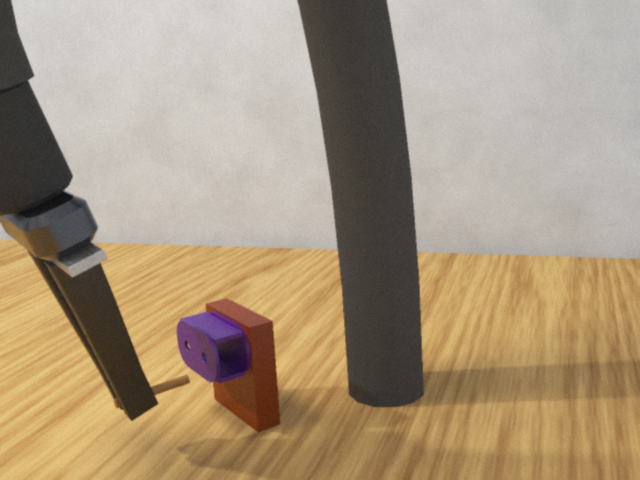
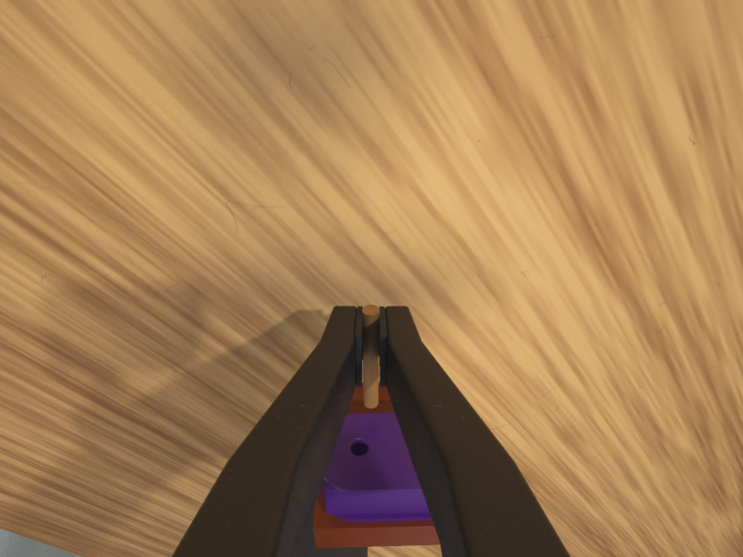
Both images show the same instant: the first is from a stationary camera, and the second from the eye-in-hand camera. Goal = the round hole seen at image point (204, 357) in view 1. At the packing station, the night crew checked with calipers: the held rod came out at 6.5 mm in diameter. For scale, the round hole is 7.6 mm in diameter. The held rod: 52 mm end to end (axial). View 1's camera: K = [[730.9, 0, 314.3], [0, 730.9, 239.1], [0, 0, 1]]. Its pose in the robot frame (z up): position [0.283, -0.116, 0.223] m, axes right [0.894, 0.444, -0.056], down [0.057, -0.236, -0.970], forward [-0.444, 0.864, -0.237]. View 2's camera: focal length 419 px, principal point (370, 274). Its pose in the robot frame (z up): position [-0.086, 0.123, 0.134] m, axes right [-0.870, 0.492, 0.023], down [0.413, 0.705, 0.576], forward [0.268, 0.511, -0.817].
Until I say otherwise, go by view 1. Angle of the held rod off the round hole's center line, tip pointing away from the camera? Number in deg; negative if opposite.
-1
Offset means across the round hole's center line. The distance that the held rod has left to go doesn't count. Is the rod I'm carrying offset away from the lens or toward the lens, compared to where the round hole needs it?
It's offset away from the lens.
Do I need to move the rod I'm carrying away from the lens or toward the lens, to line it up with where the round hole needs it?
I need to move it toward the lens.
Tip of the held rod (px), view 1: (187, 378)
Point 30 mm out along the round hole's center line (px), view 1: (163, 369)
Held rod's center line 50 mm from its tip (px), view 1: (117, 403)
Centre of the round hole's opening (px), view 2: (359, 446)
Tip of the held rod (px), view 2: (370, 402)
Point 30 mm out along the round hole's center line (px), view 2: (357, 401)
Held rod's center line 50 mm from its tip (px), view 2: (370, 313)
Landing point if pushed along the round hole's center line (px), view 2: (371, 418)
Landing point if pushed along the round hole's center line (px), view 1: (202, 374)
